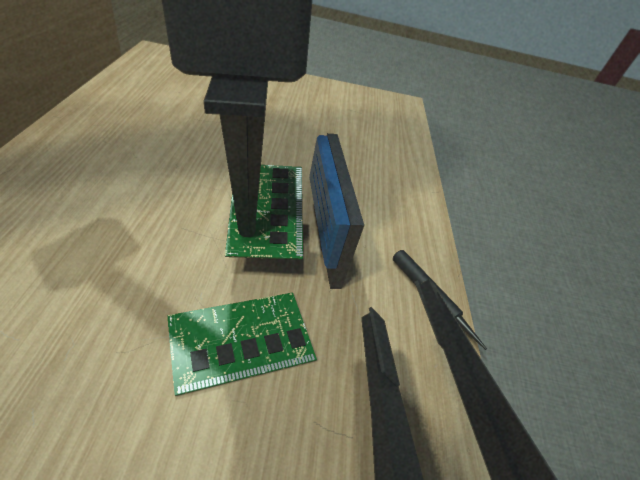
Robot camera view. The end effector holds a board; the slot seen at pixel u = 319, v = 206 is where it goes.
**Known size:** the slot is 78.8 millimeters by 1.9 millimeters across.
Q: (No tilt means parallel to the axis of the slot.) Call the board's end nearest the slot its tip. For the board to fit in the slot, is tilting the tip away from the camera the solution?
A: Yes
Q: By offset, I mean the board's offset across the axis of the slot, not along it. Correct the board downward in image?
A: No
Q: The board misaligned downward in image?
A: Yes
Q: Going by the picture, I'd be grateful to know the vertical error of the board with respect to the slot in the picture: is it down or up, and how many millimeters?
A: Down, 2.4 mm
